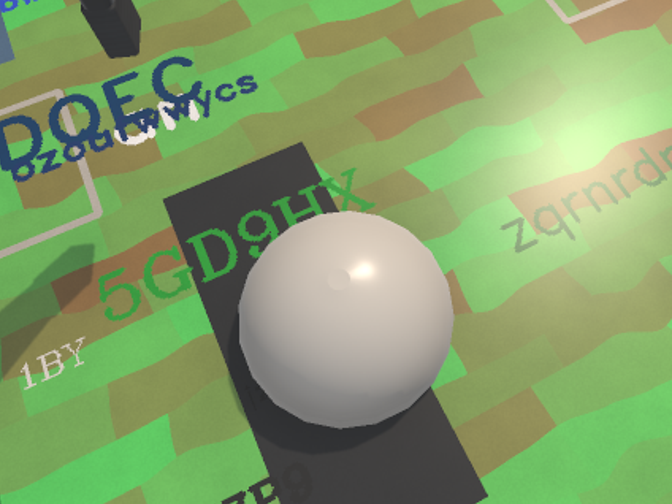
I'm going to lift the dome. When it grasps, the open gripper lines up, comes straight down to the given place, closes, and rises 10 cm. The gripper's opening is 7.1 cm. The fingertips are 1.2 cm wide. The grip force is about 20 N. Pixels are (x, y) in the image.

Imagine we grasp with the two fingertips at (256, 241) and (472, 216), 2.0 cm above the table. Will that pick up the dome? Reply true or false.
false
